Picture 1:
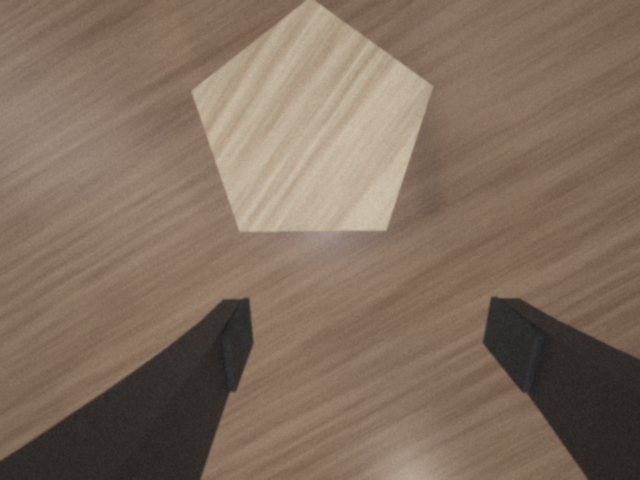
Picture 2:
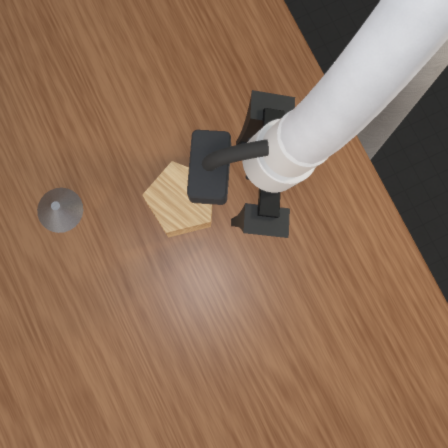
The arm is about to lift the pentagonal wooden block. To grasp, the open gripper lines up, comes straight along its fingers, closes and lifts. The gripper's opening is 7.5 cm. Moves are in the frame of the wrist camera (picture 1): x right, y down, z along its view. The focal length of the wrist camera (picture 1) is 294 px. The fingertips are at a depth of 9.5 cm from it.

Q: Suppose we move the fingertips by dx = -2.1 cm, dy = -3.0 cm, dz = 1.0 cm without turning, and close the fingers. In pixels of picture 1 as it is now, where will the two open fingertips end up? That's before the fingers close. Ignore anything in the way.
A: (200, 229) and (410, 227)

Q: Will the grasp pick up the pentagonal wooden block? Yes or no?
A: Yes

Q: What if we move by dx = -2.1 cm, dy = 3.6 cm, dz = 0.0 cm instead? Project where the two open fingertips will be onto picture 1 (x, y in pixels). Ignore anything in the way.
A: (187, 430) and (420, 431)

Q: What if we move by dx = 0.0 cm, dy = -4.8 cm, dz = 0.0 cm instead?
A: (252, 171) and (485, 168)

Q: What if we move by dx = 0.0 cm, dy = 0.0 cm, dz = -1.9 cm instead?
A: (235, 340) and (526, 339)

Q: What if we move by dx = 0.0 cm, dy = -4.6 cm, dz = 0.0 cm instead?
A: (252, 180) and (485, 177)

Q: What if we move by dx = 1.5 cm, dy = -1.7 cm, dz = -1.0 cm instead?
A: (295, 270) and (557, 269)
